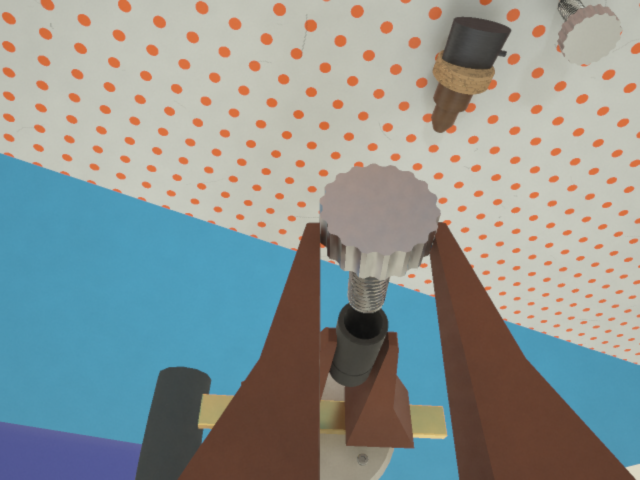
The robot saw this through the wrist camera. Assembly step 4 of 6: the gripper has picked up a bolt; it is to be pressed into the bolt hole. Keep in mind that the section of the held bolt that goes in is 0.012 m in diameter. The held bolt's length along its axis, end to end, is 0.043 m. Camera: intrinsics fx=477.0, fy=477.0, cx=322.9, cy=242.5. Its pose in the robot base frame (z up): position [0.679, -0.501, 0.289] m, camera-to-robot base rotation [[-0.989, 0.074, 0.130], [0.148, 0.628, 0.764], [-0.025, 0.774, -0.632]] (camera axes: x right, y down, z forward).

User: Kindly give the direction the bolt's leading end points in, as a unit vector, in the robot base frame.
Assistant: [0.15, 0.99, -0.04]

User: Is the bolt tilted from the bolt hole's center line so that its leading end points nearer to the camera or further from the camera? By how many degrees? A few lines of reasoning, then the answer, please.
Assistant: Leading end at [366, 297]
30 mm back along its center line: [374, 238]
If it were straight, that would be at [384, 237]
The difference has a component of 3.5 px nearer to the camera
At about 2.97 px/mm, that's 3.5 / 2.97 = 1.2 mm
Its rear end leans asin(1.2 / 30) = 2° that way, so its leading end points further from the camera
Final answer: 2 degrees further

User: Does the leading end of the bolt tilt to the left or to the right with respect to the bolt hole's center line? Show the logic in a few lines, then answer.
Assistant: Leading end at [366, 297]
30 mm back along its center line: [374, 238]
If it were straight, that would be at [384, 237]
The difference has a component of 8.8 px to the left
At about 3.88 px/mm, that's 8.8 / 3.88 = 2.3 mm
Its rear end leans asin(2.3 / 30) = 4° that way, so its leading end points to the right
Final answer: right

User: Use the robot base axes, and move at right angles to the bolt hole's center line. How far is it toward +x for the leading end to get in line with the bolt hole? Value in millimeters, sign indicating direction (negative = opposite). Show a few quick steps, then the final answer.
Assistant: Move to the right ≈ 1.4 mm, along [-0.93, 0.23, 0.28]
Move further from the camera ≈ -4.5 mm, along [-0.28, 0.04, -0.96]
x: 1.4 × -0.93 + -4.5 × -0.28 = 0.0 mm
Final answer: 0.0

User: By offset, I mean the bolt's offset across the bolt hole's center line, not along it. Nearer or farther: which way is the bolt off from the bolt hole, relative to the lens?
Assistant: Farther

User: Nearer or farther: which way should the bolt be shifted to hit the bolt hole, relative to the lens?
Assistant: Nearer

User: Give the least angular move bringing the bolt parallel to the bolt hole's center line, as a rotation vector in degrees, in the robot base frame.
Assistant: [1, 0, -5]

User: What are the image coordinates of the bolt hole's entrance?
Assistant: [363, 321]

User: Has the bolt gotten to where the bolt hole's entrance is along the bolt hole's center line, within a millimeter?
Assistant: no

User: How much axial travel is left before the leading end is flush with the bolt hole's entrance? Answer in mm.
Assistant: 6.8 mm

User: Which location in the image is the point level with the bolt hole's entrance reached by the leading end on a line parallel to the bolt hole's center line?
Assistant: [362, 308]
